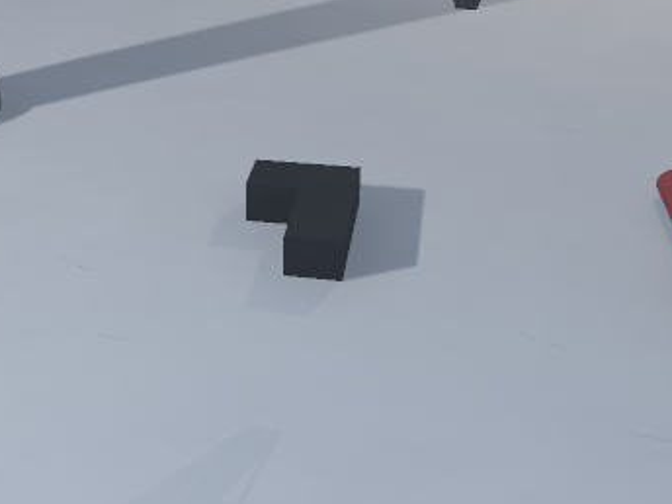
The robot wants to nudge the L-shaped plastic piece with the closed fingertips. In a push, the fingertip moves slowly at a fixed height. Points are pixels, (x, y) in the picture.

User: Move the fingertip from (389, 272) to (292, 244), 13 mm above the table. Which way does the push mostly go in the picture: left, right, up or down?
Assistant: left

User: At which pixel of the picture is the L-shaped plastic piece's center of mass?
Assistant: (311, 211)

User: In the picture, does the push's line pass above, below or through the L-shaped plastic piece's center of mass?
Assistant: Below it

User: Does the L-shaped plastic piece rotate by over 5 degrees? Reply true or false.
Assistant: true
